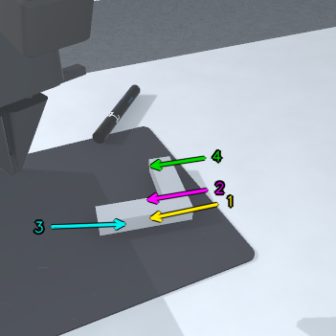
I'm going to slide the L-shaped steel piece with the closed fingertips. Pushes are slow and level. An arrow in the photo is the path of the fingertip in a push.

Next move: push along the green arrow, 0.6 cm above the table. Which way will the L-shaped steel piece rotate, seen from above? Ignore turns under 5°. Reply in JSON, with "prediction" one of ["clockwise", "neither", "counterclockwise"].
{"prediction": "counterclockwise"}
